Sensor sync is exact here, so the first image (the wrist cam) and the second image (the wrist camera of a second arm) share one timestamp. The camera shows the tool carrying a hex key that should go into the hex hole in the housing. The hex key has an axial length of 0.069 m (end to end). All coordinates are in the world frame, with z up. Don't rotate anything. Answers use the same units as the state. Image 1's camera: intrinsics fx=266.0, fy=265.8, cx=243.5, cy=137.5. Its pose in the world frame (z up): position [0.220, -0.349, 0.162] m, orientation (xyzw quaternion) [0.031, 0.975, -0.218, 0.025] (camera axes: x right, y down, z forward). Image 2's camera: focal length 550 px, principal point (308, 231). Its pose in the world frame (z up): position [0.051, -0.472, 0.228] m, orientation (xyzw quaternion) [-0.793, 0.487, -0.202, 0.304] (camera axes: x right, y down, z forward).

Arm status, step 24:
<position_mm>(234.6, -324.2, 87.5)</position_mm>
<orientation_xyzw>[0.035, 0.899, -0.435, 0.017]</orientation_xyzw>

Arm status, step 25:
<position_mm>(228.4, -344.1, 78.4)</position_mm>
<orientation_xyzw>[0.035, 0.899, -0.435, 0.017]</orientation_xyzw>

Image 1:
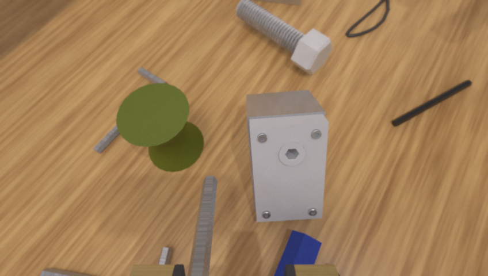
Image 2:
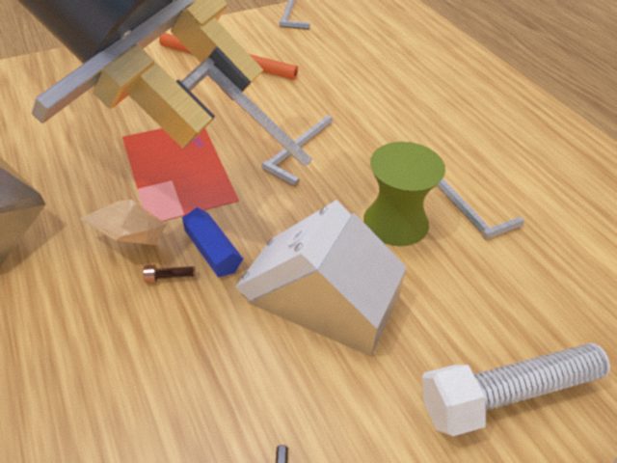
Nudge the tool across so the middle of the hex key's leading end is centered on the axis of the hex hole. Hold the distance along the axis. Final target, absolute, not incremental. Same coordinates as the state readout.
(190.7, -344.3, 78.6)
